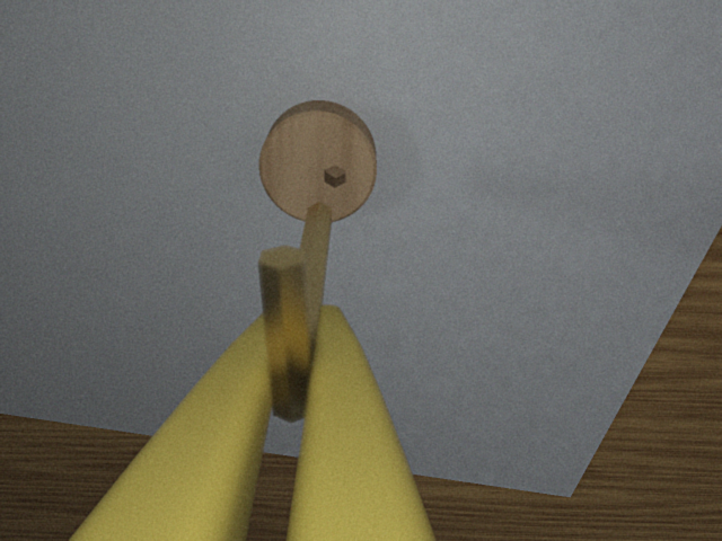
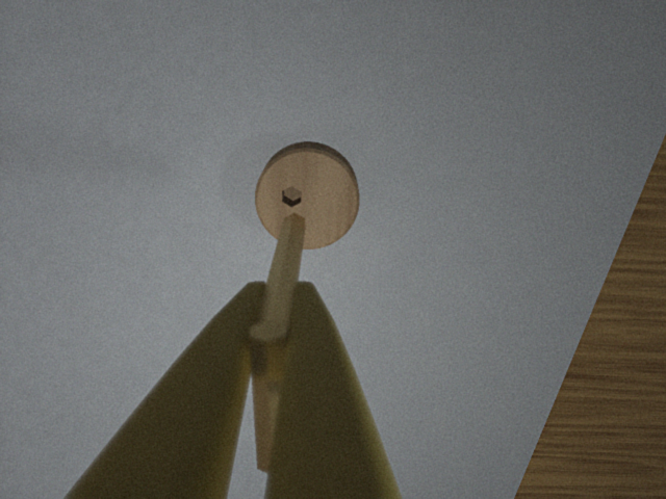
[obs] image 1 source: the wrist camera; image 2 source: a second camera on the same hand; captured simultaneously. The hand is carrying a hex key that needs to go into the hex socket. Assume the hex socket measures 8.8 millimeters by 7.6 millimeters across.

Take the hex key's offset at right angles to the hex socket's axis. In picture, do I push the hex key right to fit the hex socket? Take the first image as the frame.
Yes
